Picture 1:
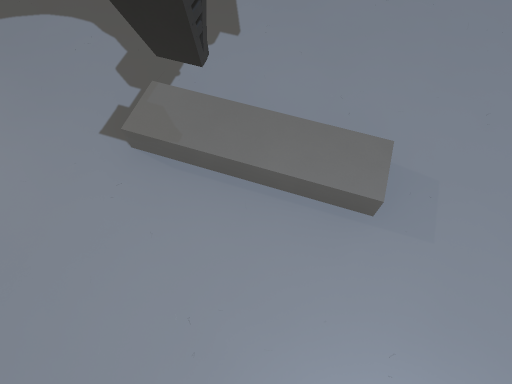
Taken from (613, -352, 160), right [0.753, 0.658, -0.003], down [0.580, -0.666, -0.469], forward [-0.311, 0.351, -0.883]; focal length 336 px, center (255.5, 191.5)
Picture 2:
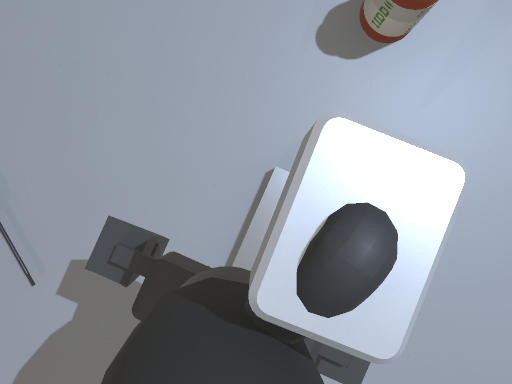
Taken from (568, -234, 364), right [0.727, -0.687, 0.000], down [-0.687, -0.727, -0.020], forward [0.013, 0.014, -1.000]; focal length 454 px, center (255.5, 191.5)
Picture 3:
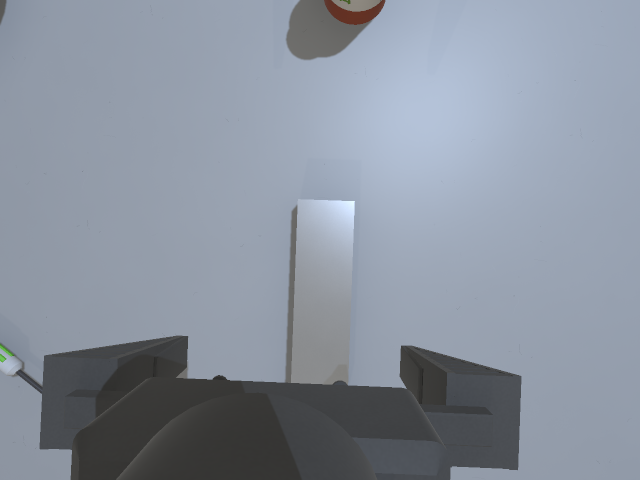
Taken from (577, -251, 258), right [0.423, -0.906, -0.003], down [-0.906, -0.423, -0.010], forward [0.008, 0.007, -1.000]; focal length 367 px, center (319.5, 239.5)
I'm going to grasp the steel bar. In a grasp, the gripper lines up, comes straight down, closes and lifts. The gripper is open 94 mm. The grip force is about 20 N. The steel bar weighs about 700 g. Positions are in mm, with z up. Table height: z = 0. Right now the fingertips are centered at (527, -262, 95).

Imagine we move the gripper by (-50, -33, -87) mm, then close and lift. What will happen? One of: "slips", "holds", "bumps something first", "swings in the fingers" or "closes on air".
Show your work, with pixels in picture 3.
Open fingertips: (247, 401) and (385, 407)
Their height above the table: 8 mm
Way in: clear.
The fingers overlap it by 9 mm from their tips.
Width at the pads: 37 mm
Once gripped, the pads press on it head-on.
Weight: about 700 g
Center of mass: (322, 305), 67 mm horizontally from the middle of where it's gripped
That's more twist than the pads can resist.
Answer: swings in the fingers
